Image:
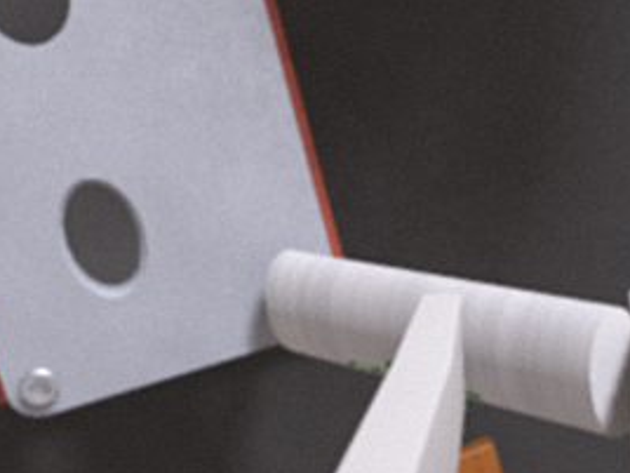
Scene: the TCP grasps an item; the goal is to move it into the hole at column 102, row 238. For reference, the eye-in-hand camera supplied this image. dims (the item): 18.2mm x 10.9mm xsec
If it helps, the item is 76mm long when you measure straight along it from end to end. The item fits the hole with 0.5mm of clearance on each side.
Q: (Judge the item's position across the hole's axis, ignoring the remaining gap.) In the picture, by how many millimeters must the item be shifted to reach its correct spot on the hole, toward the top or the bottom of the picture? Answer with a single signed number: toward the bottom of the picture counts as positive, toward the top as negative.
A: -12.4 mm
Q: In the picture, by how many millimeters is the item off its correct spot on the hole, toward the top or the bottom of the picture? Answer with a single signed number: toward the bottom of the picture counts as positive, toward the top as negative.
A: +12.4 mm
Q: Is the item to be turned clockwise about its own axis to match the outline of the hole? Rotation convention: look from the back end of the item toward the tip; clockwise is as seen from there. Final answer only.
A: no
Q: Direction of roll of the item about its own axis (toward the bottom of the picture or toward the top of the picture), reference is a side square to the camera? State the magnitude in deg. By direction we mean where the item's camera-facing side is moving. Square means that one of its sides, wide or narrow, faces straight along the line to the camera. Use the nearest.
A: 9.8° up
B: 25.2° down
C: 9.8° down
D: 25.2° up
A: B
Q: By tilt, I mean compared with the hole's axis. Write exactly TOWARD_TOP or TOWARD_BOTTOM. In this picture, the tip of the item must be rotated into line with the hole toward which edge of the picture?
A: TOWARD_TOP
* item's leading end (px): (293, 301)
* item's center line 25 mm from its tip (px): (381, 320)
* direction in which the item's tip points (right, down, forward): [-0.71, -0.12, 0.69]
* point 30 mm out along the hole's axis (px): (107, 278)
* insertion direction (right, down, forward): [-0.35, -0.23, 0.91]
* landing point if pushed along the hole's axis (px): (288, 293)
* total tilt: 25.6°
